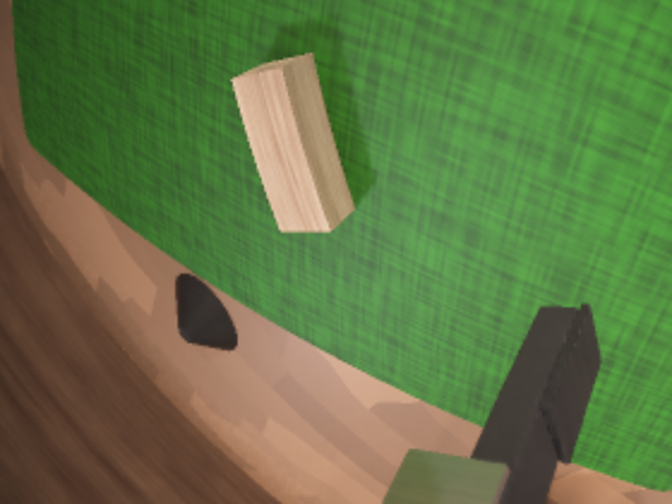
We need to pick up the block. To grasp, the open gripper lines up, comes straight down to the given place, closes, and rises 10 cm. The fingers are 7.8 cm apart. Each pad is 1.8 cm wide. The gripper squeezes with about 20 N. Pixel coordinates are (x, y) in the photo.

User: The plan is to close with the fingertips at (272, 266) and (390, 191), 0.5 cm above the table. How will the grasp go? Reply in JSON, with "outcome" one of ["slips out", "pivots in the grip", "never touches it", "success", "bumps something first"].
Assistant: {"outcome": "slips out"}
